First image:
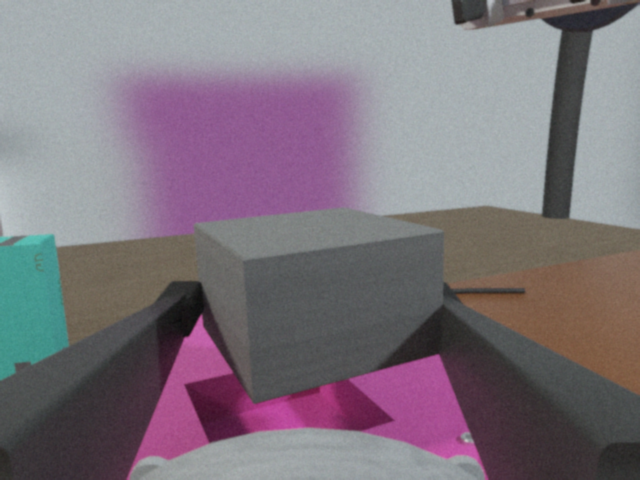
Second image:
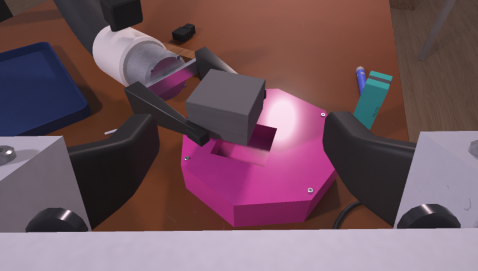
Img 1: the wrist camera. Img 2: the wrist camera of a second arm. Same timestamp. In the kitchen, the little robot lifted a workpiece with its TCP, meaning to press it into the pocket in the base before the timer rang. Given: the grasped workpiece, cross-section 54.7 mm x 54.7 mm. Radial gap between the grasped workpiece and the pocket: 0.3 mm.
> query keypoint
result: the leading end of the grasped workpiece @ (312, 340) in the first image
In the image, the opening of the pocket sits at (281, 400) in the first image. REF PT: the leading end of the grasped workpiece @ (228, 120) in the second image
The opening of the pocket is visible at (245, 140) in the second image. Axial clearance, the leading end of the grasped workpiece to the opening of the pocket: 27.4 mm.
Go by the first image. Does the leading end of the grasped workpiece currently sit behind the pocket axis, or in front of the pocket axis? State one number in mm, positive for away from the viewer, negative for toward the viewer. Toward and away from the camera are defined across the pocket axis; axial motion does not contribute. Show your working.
The first image: leading end at (312, 340), pocket at (281, 400)
The second image: leading end at (228, 120), pocket at (245, 140)
Let g be the gap along the axis, d the offset away from the first image's camera, and s the offset to the right in the first image
s ≈ 10.5 mm
In the first image it looks 17.0 mm out along the axis: 0.87 g + 0.5 d - 0.02 s = 17.0
In the second image it looks 19.0 mm out along the axis: 0.69 g - 0.45 d - 0.57 s = 19.0
Solving: g = 27.5 mm, d = -13.4 mm
Answer: -13.4
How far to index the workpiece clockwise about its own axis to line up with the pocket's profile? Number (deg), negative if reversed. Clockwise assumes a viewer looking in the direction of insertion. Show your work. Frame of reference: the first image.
Across its leading end, its midline runs from (225, 359) to (386, 323)
Matched to the pocket, that would run from (225, 360) to (386, 323)
So it's rolled about 0°
Answer: 0
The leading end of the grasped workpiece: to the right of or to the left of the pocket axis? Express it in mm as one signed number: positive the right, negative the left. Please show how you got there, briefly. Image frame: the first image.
Leading end at (312, 340), pocket at (281, 400)
Gap along the axis ≈ 27.4 mm
Pushed straight in, it lands at (313, 421)
Its miss has a component of 31.9 px to the right
Scale that way ≈ 3.05 px/mm
Offset = 31.9 / 3.05 = 10.5 mm
Answer: 10.5
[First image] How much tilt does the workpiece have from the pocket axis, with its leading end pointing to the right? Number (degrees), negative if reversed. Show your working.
Leading end at (312, 340)
30 mm back along its center line: (307, 244)
If it were straight, that would be at (310, 244)
The difference has a component of 2.2 px to the left
At about 3.42 px/mm, that's 2.2 / 3.42 = 0.6 mm
Its top leans asin(0.6 / 30) = 1° that way, so its leading end points to the right
Answer: 1
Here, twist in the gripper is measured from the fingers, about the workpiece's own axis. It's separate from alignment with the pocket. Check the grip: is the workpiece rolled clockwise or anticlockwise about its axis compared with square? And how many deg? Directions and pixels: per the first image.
Anticlockwise, 24°
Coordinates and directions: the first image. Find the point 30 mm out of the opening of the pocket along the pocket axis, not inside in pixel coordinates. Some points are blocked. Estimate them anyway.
(278, 317)
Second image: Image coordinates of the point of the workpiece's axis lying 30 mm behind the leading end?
(227, 94)
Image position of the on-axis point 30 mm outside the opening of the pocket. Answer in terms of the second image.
(245, 118)
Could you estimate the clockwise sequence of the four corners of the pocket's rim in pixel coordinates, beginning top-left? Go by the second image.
(228, 117), (277, 128), (264, 167), (210, 153)
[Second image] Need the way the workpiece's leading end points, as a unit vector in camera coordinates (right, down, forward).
[-0.01, 0.71, 0.70]
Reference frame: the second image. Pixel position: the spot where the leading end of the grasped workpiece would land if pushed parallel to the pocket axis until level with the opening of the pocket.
(228, 139)
